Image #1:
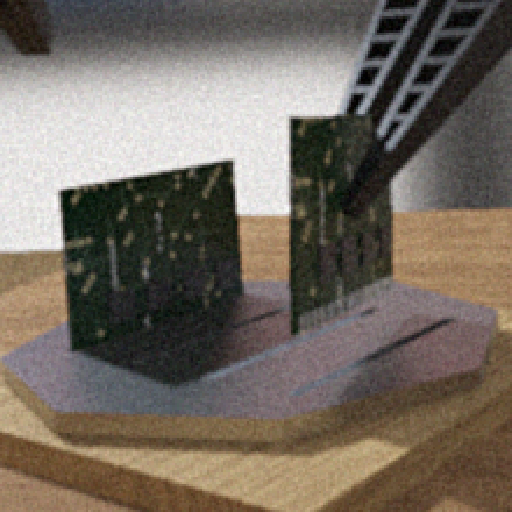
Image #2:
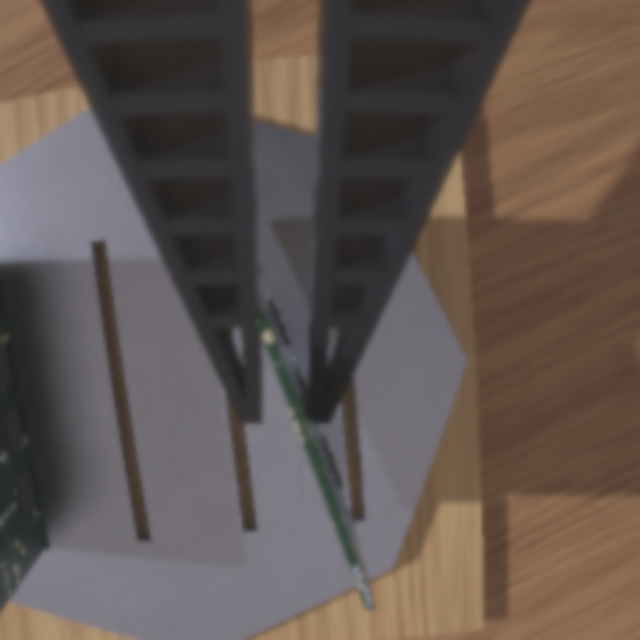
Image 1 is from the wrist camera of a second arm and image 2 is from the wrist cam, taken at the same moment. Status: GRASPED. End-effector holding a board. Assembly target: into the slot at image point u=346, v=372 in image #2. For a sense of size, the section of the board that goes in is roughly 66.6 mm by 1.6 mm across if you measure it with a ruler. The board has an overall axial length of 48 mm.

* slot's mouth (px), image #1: (381, 352)
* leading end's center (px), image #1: (347, 309)
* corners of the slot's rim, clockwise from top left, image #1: (286, 394), (447, 317), (458, 318), (298, 396)
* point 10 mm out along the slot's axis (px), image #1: (378, 311)
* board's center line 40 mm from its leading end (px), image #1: (345, 147)
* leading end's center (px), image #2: (294, 373)
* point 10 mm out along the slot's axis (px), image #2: (349, 381)
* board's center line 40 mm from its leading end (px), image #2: (295, 401)
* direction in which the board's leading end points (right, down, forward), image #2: [0.01, -0.24, 0.97]
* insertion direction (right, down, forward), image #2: [0.01, -0.31, 0.95]
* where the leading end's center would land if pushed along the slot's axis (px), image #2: (294, 366)
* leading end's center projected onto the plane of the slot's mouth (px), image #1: (350, 344)
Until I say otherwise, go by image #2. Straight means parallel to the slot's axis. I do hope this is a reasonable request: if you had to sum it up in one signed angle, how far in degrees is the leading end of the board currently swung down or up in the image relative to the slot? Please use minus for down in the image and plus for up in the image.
-5°
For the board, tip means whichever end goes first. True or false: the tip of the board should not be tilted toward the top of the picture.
False
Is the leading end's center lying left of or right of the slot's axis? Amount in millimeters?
left, 11.0 mm
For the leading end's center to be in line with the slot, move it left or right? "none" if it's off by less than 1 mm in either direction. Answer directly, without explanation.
right
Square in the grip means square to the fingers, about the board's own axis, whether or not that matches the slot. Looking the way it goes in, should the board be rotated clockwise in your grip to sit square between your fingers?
Yes
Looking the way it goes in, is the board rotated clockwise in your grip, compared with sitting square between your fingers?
No
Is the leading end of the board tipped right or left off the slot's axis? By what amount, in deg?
0°
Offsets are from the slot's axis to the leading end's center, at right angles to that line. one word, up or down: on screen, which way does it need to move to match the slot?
down
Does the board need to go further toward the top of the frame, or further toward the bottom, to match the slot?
Further toward the bottom
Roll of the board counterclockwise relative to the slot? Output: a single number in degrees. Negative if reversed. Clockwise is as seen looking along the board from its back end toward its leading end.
15
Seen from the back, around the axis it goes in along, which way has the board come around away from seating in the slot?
Counterclockwise
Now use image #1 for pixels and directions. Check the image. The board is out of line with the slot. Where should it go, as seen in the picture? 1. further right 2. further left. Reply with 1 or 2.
1
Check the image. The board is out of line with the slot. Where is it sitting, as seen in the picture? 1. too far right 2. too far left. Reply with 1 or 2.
2
